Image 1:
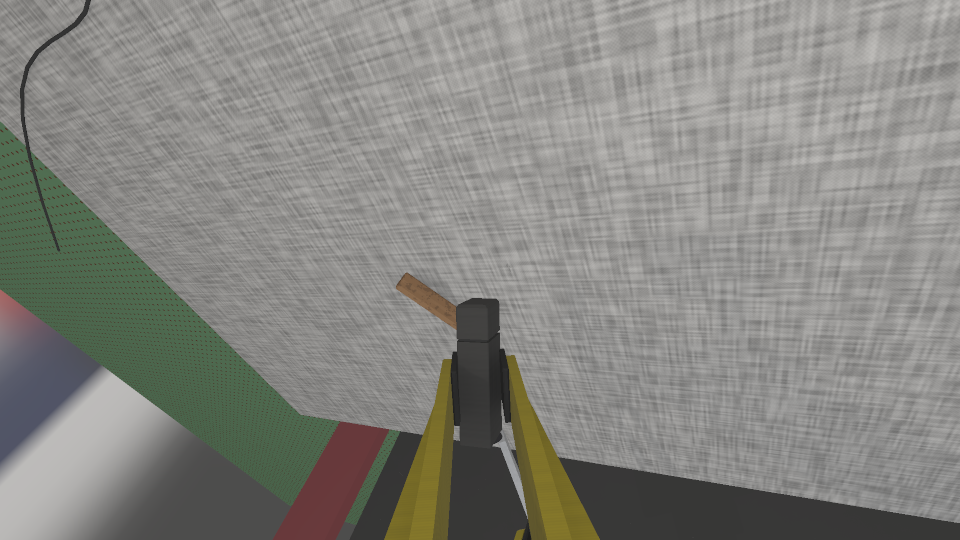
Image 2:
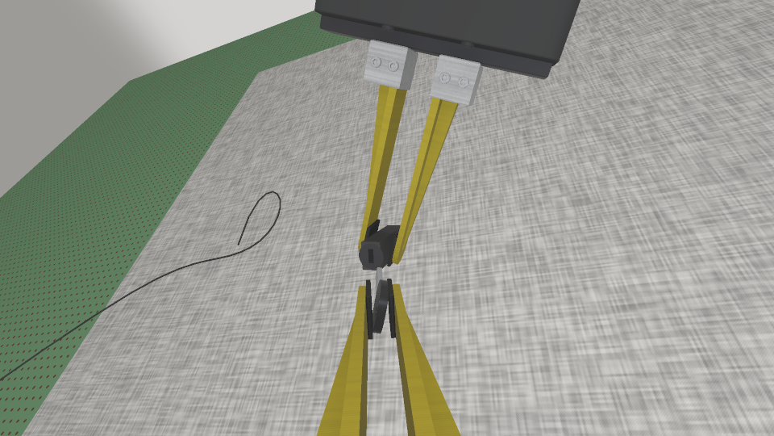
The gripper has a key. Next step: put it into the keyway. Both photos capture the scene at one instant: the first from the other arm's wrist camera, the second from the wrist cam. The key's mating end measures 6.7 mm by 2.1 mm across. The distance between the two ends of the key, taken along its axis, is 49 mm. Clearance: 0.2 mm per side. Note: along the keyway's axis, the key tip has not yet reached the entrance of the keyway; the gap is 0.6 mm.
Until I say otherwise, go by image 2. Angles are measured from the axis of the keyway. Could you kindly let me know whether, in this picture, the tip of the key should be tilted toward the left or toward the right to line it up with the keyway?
The tip should be tilted toward the right.

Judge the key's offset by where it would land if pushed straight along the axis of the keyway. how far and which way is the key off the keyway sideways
3.9 mm right

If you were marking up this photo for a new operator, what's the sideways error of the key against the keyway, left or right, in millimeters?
Right, 3.9 mm

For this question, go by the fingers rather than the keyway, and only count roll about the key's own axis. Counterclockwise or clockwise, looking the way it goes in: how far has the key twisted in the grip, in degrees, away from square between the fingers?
clockwise, 13.8 degrees

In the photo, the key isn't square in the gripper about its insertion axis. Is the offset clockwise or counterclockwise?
Clockwise

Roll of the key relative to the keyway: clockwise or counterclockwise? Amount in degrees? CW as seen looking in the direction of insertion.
Clockwise, 13.8 degrees

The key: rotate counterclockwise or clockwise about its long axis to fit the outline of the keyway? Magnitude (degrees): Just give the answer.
Counterclockwise, 13.8 degrees

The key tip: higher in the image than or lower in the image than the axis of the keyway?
Lower
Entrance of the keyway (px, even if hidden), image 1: (481, 436)
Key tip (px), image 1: (498, 429)
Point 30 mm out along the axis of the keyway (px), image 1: (484, 529)
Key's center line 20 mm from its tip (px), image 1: (521, 487)
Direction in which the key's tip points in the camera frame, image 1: [-0.36, -0.93, 0.00]
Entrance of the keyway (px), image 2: (371, 256)
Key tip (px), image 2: (378, 272)
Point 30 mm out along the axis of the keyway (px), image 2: (345, 276)
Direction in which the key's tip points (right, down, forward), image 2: [-0.04, -0.19, 0.98]
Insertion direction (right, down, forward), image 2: [0.30, -0.18, 0.94]
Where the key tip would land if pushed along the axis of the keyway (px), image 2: (378, 271)
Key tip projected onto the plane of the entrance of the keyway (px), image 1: (498, 427)
